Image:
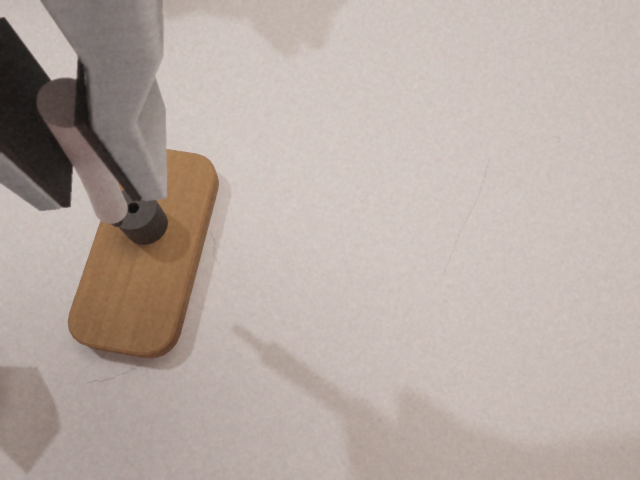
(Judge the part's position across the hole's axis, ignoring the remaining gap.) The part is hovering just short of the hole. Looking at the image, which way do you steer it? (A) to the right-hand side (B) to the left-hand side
B
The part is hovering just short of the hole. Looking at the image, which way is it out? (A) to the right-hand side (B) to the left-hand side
A
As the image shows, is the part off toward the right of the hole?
Yes
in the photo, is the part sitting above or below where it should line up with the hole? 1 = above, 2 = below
2
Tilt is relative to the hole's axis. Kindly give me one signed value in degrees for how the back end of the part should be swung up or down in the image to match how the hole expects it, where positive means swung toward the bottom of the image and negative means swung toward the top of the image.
-8°
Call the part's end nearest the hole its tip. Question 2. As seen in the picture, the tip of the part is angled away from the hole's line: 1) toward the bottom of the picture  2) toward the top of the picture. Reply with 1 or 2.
2
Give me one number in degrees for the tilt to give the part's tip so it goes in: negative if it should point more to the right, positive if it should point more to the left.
-15°
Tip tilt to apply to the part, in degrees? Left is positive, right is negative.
-15°
